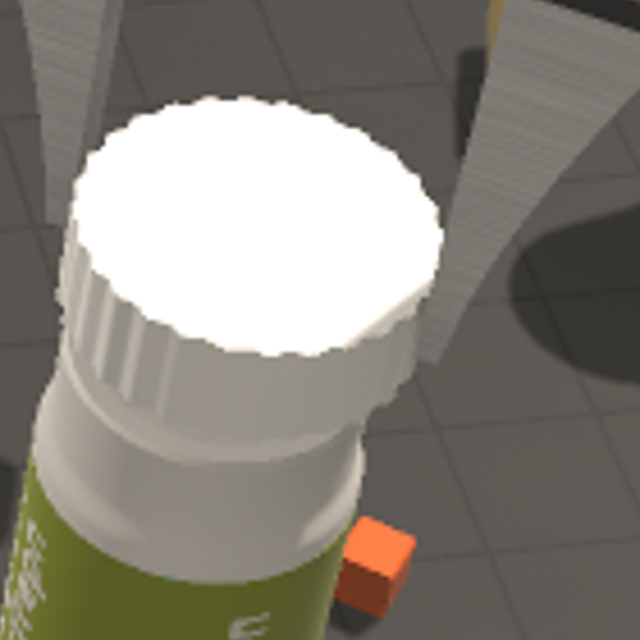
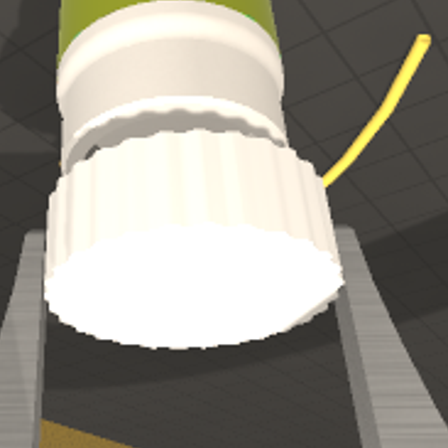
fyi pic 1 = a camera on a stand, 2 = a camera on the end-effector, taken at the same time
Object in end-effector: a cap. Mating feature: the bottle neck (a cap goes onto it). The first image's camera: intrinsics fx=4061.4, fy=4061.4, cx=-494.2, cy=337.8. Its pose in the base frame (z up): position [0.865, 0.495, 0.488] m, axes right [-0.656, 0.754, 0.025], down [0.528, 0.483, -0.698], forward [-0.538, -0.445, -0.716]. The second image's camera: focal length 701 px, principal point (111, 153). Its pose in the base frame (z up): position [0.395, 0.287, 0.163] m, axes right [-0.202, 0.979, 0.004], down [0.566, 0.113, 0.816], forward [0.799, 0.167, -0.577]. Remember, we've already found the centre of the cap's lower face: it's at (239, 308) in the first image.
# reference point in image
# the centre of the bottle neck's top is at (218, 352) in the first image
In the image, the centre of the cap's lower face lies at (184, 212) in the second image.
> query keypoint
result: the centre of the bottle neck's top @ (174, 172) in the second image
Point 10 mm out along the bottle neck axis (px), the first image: (229, 301)
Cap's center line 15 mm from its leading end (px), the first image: (256, 229)
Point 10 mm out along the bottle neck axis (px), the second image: (177, 218)
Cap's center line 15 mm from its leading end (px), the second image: (190, 289)
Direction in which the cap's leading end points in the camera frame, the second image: [0.00, -0.82, 0.58]
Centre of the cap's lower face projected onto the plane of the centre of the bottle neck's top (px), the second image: (181, 171)
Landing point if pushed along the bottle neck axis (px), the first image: (229, 354)
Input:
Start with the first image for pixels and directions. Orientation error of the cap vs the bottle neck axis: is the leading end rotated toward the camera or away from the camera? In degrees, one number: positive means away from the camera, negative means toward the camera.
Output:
0
